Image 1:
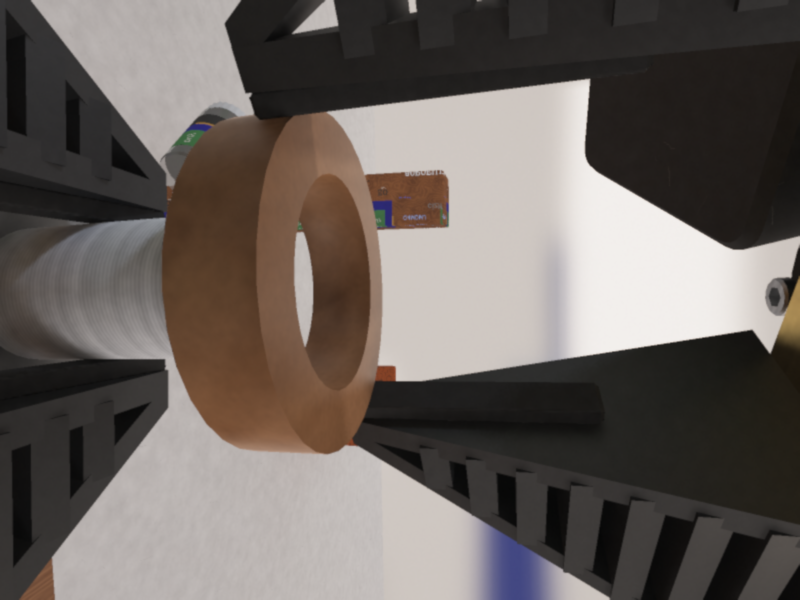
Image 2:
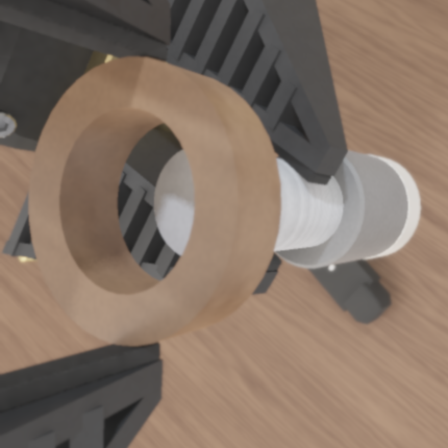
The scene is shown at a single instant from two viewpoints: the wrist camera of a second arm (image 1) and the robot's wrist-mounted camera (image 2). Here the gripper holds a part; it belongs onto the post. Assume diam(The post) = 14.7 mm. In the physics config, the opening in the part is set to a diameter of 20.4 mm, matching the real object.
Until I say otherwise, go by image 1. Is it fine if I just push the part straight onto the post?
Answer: Yes. It's lined up and straight, so guide it straight on.
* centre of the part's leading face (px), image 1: (272, 285)
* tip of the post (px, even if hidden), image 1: (245, 285)
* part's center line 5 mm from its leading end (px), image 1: (319, 283)
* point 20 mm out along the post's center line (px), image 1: (441, 278)
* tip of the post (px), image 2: (196, 202)
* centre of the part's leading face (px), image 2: (176, 202)
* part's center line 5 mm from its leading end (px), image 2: (140, 201)
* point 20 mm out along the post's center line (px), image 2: (23, 198)
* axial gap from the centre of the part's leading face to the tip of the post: 3 mm
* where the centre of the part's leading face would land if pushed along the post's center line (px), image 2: (195, 202)
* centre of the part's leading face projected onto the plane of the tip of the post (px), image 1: (244, 286)
